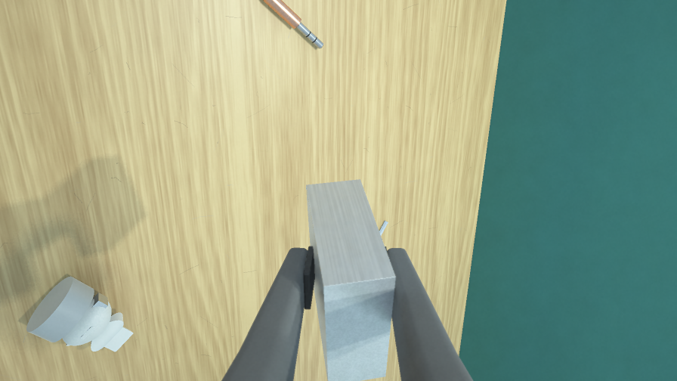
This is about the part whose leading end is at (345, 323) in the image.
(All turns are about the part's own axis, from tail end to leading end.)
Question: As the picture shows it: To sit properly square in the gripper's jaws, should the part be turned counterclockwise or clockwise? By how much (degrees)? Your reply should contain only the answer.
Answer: Clockwise, 10 deg
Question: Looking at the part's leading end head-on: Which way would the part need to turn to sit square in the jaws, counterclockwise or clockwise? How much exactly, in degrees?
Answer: Counterclockwise, 10 deg
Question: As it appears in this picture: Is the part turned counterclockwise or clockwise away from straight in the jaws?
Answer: Counterclockwise
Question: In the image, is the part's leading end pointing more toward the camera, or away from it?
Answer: Away
